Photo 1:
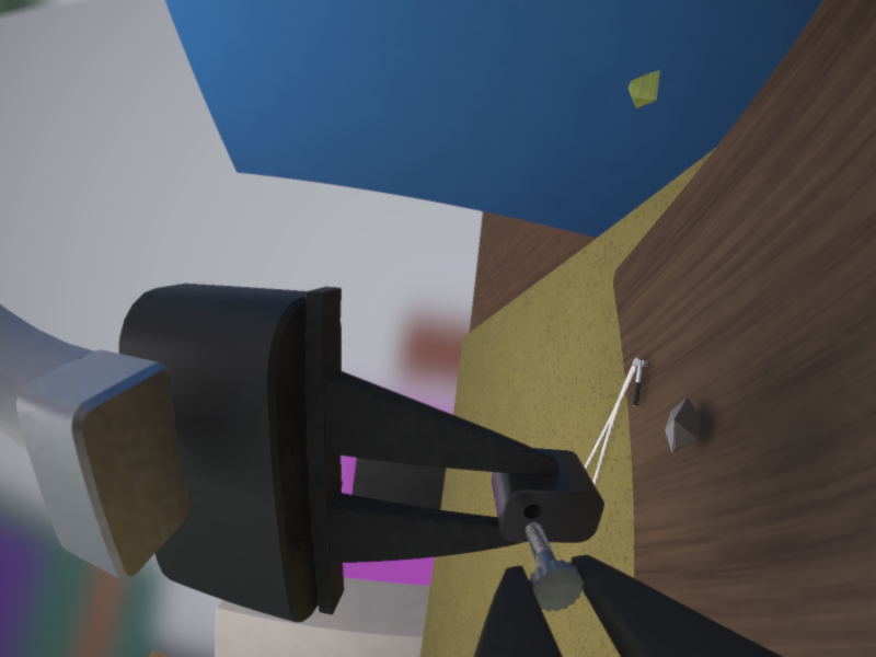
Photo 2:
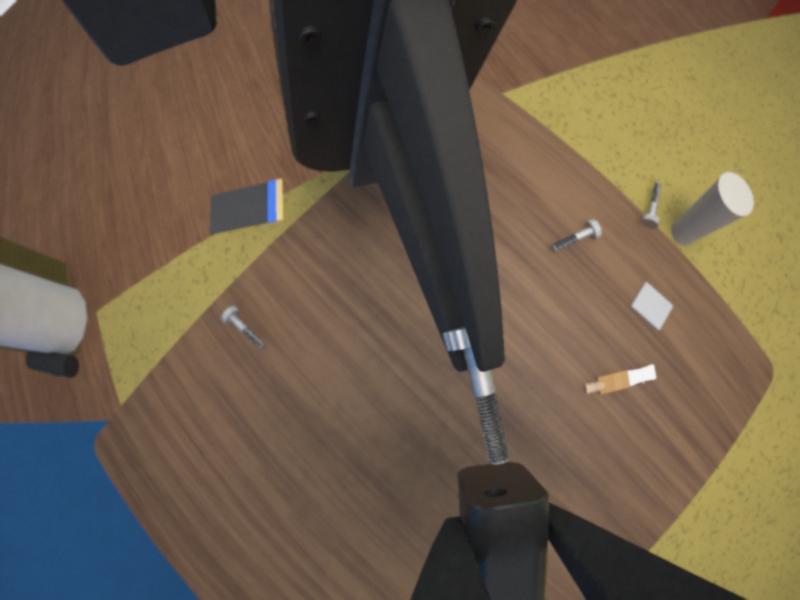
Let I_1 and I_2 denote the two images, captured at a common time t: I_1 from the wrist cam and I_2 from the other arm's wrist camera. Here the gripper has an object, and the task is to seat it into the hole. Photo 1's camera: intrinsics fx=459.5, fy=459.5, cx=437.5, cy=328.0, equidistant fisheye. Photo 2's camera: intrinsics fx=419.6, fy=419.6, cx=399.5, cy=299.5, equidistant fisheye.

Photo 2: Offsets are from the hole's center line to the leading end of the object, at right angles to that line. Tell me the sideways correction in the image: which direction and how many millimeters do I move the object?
Left, 1 mm
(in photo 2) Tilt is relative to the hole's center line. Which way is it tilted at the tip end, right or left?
right
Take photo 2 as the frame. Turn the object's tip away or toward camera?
toward
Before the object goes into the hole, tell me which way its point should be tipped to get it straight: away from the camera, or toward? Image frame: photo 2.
Toward
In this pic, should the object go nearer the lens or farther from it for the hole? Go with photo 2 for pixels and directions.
Farther
